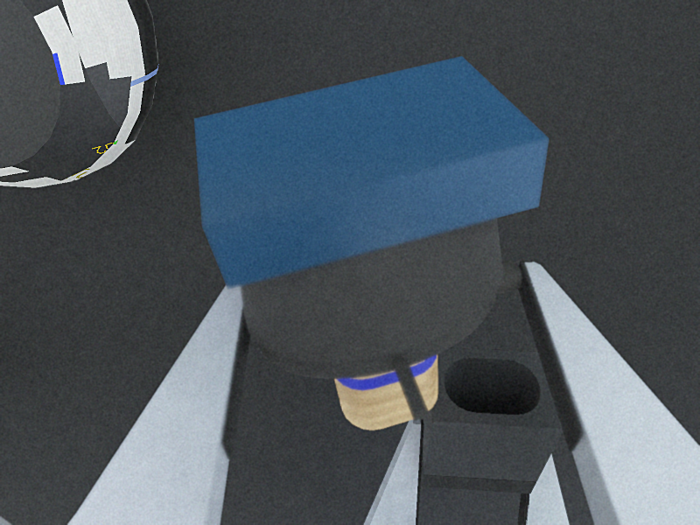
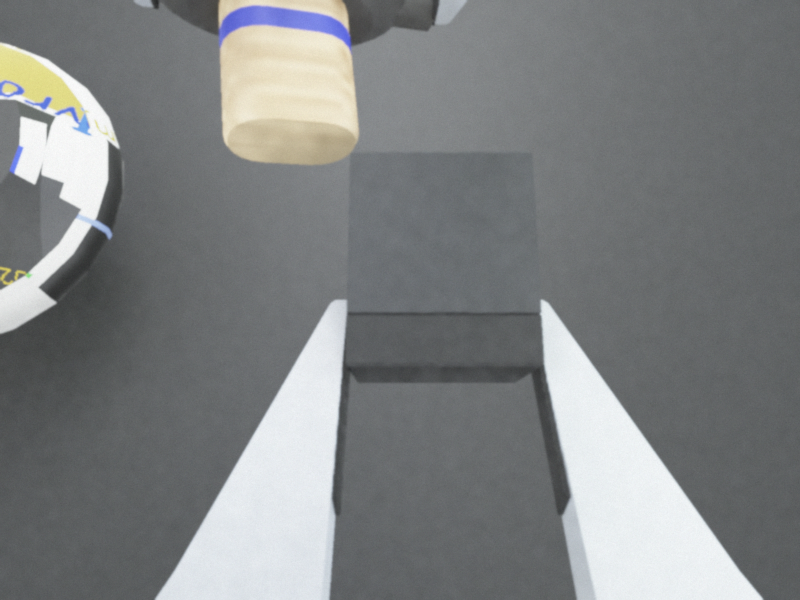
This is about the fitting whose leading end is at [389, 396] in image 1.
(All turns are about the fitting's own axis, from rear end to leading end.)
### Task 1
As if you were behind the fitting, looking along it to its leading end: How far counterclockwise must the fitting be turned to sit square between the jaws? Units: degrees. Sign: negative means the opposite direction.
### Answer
-13
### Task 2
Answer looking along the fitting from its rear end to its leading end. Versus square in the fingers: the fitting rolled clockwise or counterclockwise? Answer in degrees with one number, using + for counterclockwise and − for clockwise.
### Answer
13
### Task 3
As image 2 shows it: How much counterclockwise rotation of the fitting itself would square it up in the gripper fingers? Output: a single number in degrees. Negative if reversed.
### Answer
13
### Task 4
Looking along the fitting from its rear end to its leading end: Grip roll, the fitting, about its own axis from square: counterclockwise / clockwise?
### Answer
Counterclockwise
